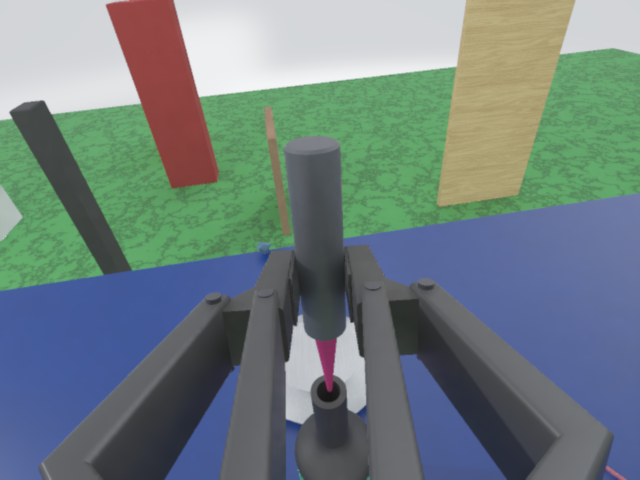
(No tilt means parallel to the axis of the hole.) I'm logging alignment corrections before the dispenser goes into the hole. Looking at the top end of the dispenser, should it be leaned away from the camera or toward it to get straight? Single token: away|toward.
toward
